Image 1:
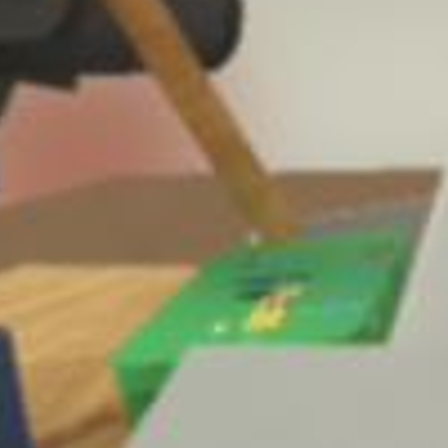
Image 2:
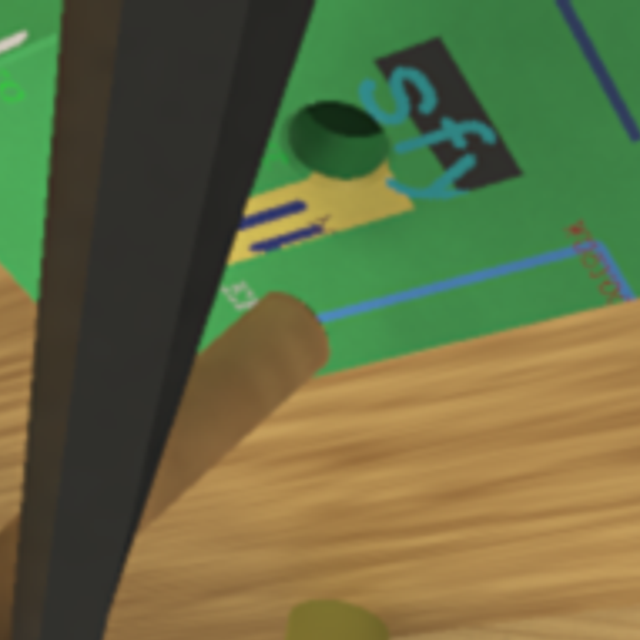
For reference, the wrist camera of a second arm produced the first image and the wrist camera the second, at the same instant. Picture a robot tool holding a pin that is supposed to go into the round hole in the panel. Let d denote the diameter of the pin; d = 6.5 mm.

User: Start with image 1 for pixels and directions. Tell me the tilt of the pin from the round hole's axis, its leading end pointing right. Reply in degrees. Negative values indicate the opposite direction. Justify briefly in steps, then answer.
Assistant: Leading end at x=282, y=237
30 mm back along its center line: x=184, y=82
If it were straight, that would be at x=253, y=45
The difference has a component of 73.6 px left
At about 7.01 px/mm, that's 73.6 / 7.01 = 10.5 mm
Its back end leans asin(10.5 / 30) = 20° that way, so its leading end points right
Final answer: 20
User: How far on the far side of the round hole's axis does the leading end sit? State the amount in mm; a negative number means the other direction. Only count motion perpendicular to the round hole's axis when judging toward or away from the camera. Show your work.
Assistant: Image 1: leading end at x=282, y=237, round hole at x=258, y=293
Image 2: leading end at x=299, y=326, round hole at x=336, y=146
Let g be the gap along the axis, d the offset away from image 1's camera, and s the offset to the right in image 1
s ≈ 5.0 mm
In image 1 it looks 8.0 mm out along the axis: 0.97 g + 0.23 d = 8.0
In image 2 it looks 11.9 mm out along the axis: 0.72 g - 0.58 d + 0.38 s = 11.9
Solving: g = 9.5 mm, d = -5.4 mm
Final answer: -5.4
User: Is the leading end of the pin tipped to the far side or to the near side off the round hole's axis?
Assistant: far side
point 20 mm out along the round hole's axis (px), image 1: x=239, y=171
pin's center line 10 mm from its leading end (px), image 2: x=202, y=413
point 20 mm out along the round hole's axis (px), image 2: x=265, y=376
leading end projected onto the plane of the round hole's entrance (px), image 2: x=330, y=223
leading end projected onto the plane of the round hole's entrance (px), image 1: x=291, y=296
